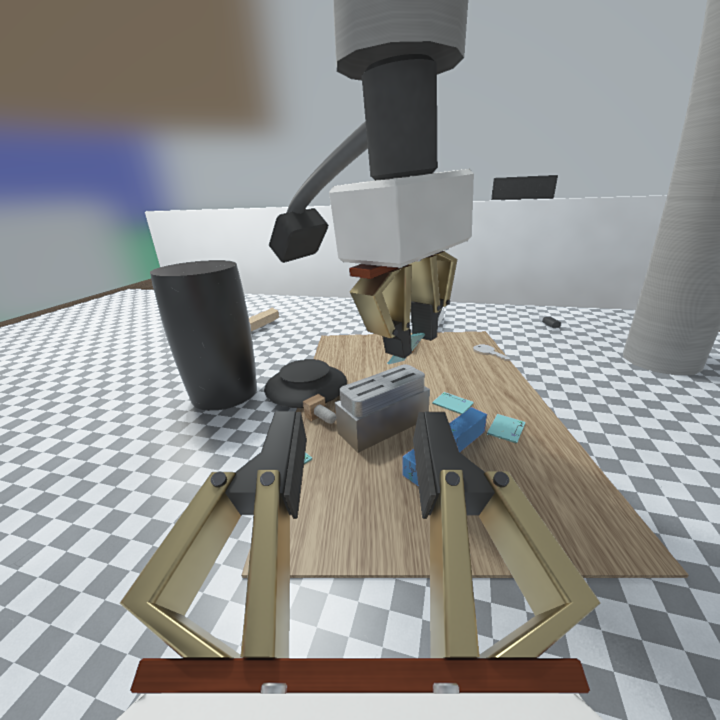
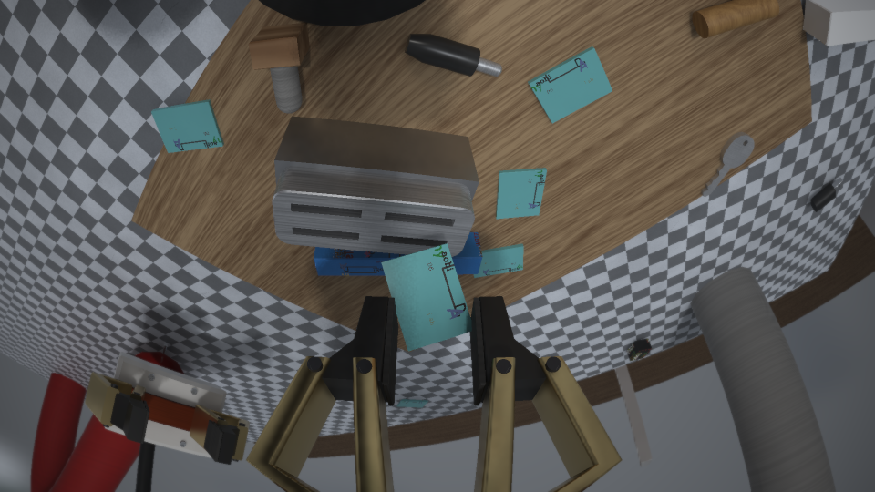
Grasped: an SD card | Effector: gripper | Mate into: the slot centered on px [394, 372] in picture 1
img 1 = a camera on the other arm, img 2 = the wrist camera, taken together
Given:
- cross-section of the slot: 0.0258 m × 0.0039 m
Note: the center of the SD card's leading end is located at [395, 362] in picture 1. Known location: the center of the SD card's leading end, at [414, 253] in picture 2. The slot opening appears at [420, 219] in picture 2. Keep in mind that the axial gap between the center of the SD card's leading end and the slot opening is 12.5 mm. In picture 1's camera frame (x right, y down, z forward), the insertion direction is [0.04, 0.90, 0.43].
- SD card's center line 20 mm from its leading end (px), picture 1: [409, 345]
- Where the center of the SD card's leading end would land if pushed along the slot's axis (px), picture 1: [395, 374]
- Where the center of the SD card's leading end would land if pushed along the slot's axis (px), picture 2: [413, 227]

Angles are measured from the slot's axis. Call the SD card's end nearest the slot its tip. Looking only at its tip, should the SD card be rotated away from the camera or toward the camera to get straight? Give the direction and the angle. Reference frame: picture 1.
Toward the camera, 8°

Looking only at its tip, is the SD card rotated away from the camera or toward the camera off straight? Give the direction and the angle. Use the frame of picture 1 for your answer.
Away from the camera, 8°
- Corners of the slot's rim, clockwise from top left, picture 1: [381, 375], [403, 367], [406, 369], [383, 377]
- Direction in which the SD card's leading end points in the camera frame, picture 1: [-0.49, 0.69, 0.53]
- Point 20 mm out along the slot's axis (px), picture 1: [394, 351]

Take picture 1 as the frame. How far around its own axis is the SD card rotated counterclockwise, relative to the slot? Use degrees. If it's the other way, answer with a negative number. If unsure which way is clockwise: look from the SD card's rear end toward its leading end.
12

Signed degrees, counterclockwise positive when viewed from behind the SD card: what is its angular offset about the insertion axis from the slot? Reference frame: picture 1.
+12

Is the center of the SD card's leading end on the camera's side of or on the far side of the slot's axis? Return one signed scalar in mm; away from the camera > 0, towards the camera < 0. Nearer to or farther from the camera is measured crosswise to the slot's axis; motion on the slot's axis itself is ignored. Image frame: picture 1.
-4.5

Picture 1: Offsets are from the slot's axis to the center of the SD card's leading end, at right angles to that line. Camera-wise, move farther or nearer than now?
Farther

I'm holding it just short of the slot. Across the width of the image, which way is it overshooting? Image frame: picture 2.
To the left.

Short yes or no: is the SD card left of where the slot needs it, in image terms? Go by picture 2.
Yes
